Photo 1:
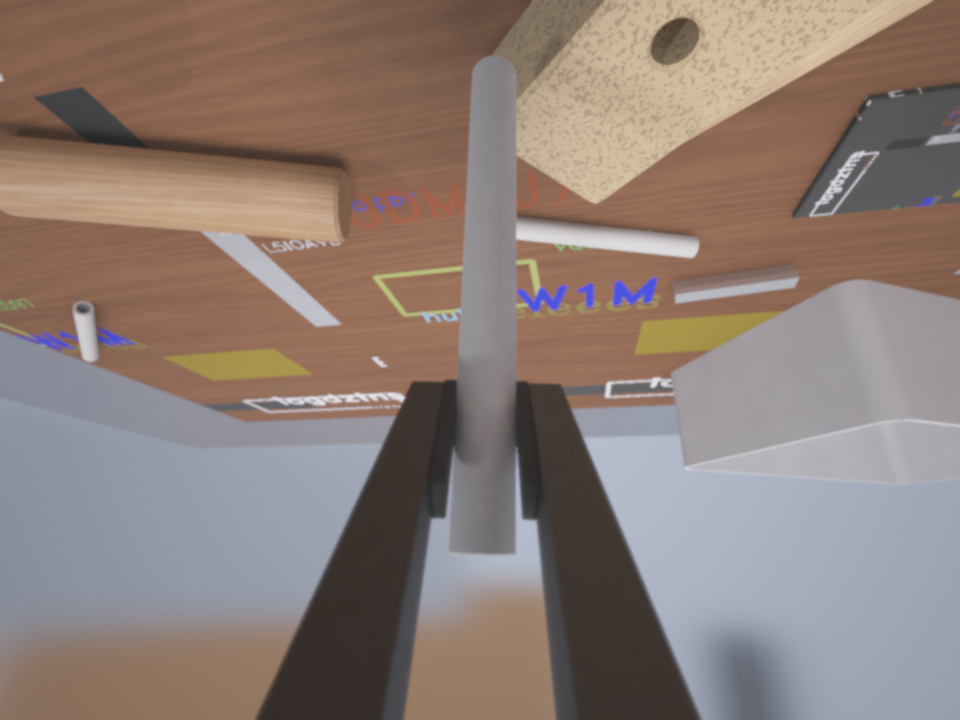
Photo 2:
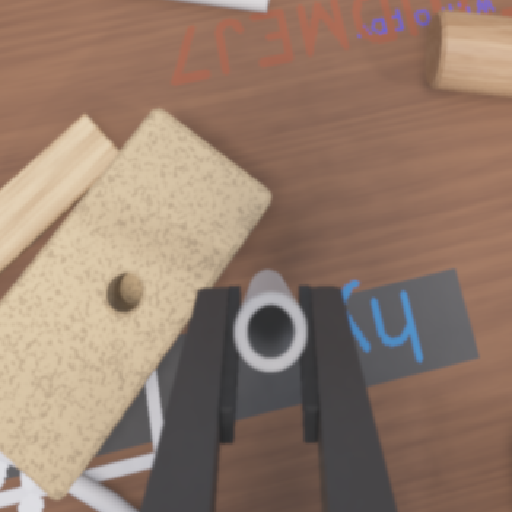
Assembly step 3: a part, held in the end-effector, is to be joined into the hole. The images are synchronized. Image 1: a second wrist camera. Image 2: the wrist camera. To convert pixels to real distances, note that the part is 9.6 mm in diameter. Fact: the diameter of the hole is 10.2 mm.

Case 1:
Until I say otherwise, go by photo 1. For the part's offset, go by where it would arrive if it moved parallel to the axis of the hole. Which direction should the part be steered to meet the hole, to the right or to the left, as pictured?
It should be steered to the right.
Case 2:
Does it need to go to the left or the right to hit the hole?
right
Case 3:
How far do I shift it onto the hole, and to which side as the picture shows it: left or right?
38.5 mm to the right
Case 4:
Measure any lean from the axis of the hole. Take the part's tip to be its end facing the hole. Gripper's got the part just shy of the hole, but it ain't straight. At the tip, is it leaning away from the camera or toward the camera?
Toward
